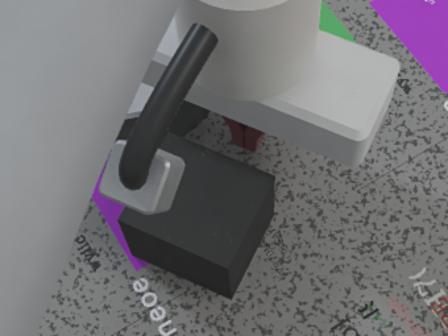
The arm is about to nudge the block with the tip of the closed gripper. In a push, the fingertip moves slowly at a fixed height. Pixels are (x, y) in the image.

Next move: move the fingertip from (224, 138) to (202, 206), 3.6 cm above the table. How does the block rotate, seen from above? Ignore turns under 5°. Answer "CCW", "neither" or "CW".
neither
